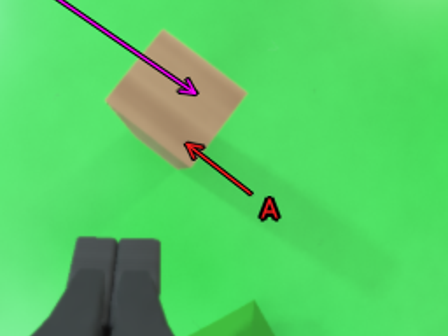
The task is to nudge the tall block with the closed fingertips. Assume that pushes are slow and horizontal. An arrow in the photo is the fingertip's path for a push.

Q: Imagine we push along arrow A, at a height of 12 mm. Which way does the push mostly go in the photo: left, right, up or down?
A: left

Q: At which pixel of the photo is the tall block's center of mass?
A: (172, 122)

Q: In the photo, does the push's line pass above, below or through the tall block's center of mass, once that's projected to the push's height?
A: Through it

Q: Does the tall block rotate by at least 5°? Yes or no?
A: No
